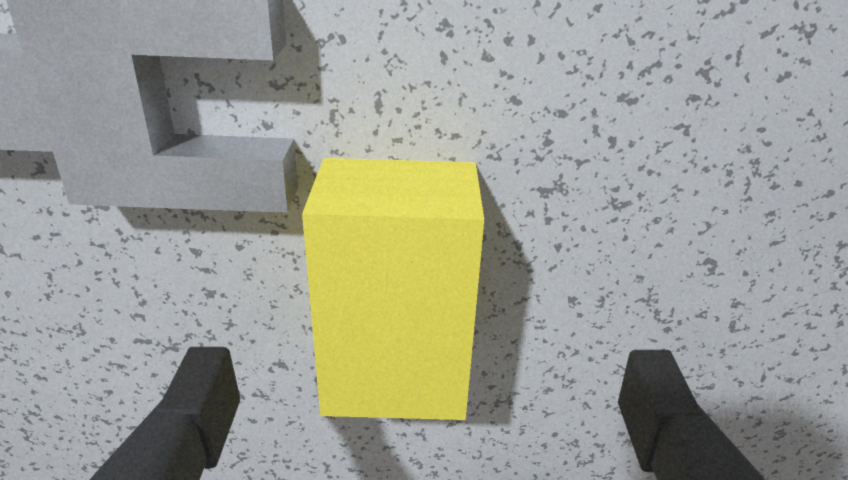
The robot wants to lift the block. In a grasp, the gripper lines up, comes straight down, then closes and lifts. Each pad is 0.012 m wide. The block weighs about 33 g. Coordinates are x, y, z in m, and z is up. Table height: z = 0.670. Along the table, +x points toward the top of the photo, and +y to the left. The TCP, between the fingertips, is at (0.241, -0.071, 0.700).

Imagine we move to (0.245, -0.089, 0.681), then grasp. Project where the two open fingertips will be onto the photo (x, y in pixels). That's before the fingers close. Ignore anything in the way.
(339, 299) and (684, 302)

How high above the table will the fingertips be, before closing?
0.011 m

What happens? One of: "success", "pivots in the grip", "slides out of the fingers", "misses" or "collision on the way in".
collision on the way in
